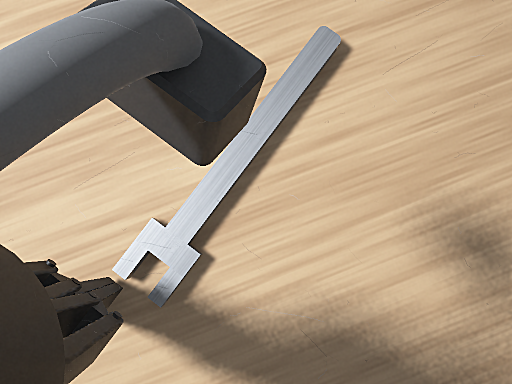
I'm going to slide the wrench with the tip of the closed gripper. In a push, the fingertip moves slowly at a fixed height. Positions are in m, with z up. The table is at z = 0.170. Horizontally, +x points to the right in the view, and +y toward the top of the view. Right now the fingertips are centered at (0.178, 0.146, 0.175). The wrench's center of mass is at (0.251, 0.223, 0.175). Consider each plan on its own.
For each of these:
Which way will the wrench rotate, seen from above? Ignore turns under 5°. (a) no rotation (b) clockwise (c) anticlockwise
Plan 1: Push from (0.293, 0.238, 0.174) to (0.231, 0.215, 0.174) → a
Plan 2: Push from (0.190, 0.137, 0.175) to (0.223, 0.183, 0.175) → a
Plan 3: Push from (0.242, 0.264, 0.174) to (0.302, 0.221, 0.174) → b
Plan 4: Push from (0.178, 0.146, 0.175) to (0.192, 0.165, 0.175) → a
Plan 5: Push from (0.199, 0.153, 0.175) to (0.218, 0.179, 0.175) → a
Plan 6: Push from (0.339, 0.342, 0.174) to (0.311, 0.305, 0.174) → a
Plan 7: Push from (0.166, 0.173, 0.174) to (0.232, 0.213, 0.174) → a
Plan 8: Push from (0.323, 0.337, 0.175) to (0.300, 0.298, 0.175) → a
